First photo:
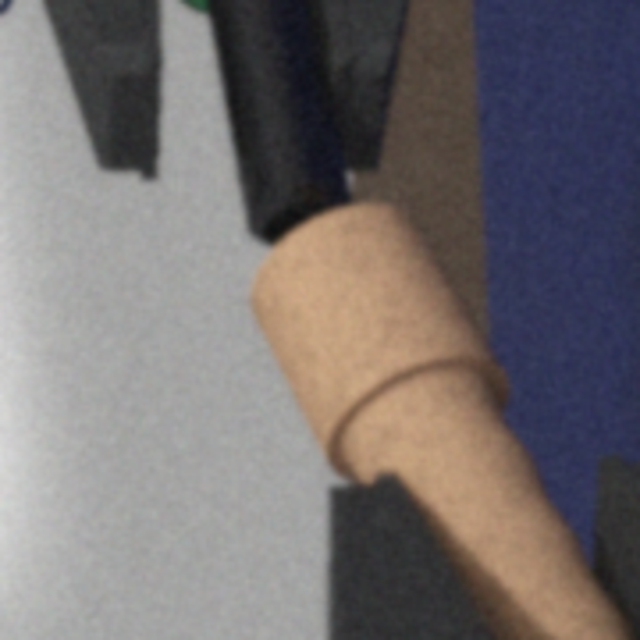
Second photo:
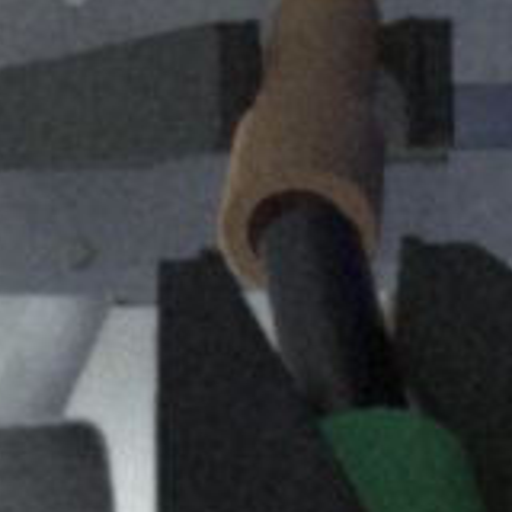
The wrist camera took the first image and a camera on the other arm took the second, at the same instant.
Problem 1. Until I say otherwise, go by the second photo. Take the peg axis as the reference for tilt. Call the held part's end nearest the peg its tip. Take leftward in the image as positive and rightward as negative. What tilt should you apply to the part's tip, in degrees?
-10°
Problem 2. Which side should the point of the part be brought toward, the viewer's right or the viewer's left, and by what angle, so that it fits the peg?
The viewer's right, 10°
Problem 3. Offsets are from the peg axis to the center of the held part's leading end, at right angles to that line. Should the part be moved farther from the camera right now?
No
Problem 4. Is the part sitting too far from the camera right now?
Yes
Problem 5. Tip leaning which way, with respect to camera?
Toward the camera.
